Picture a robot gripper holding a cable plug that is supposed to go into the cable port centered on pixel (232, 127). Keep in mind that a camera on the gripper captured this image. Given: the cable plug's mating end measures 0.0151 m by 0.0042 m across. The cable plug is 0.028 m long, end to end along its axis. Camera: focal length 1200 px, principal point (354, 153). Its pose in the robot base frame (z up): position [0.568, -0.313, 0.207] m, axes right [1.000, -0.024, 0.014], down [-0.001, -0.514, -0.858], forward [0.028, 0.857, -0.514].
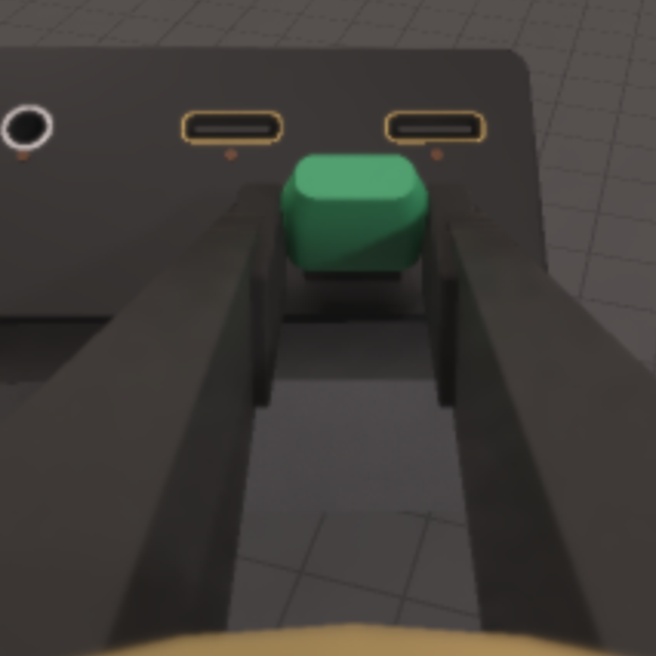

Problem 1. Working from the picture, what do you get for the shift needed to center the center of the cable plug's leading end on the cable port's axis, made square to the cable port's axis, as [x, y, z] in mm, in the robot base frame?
[-19.6, 23.4, 14.4]
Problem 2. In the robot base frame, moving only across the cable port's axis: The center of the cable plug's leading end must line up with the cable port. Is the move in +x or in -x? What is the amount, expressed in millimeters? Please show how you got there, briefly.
Move right ≈ -17.9 mm, along [1.00, 0.05, 0.03]
Move away from the camera ≈ 28.6 mm, along [-0.06, 0.85, 0.52]
x: -17.9 × 1.0 + 28.6 × -0.06 = -19.6 mm
So: -x, 19.6 mm
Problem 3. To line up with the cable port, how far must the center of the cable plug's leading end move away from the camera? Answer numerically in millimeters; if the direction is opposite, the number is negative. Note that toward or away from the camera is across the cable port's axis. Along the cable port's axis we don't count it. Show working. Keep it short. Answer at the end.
Leading end at (353, 270), cable port at (232, 127)
Gap along the axis ≈ 5.1 mm
Pushed straight in, it lands at (352, 282)
Its miss has a component of 161.7 px toward the camera
Scale that way ≈ 5.65 px/mm
Offset = 161.7 / 5.65 = 28.6 mm
So: 28.6
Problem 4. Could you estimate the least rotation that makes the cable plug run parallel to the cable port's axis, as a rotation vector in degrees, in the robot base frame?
[5, 1, 0]
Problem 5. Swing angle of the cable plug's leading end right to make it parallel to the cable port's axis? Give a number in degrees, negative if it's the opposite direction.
-1
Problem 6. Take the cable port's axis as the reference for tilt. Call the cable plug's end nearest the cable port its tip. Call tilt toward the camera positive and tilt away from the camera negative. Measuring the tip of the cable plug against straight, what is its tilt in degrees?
+5°
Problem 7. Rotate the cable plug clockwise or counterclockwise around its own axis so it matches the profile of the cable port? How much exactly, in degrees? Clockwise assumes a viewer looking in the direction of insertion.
Counterclockwise, 1°
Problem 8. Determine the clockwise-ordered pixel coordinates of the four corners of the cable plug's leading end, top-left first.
(304, 258), (402, 258), (403, 283), (303, 282)
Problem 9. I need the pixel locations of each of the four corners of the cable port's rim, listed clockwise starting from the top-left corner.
(185, 114), (279, 114), (279, 140), (183, 140)
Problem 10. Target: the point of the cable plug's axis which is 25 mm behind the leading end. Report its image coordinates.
(354, 186)
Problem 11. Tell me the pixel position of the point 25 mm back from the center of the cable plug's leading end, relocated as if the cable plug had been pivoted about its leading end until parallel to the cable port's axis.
(358, 199)
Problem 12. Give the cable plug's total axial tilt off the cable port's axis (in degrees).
5°
